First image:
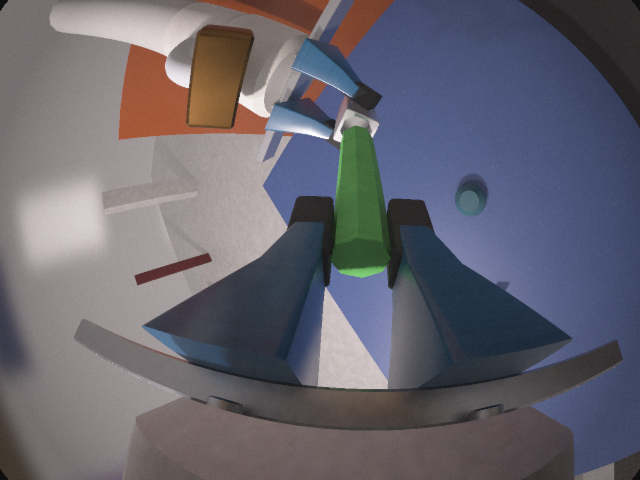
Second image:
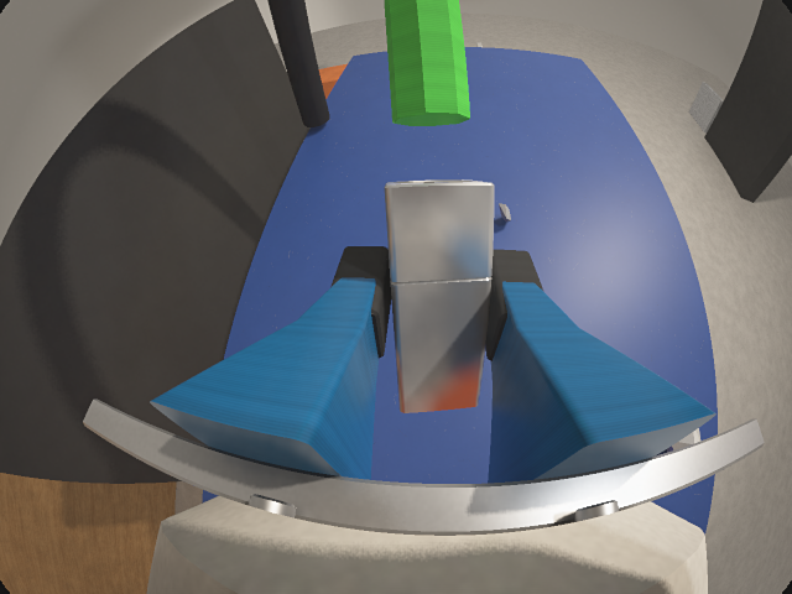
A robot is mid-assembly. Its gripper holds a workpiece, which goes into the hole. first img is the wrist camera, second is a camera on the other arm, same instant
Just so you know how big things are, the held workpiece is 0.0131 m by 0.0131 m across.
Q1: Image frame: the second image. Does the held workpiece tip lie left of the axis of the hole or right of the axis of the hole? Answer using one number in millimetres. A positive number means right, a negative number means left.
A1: 0
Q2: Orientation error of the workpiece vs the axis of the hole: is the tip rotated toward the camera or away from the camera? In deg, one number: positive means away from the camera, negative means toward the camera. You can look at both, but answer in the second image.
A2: 0
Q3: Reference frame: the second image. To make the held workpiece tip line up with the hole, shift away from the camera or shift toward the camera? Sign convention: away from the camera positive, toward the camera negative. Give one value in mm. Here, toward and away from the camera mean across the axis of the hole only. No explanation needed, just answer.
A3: 0
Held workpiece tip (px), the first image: (356, 139)
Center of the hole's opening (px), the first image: (356, 131)
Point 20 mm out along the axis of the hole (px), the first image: (357, 147)
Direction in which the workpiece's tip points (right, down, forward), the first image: [0.11, -0.71, 0.70]
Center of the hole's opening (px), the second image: (433, 181)
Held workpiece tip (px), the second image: (430, 120)
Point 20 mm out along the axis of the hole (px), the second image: (428, 77)
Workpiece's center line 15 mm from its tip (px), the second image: (425, 47)
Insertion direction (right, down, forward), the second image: [0.06, 0.92, 0.40]
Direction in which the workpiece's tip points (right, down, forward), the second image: [0.06, 0.92, 0.40]
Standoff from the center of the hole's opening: 11 mm
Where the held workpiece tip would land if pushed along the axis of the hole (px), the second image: (433, 181)
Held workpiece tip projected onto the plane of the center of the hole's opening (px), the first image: (356, 131)
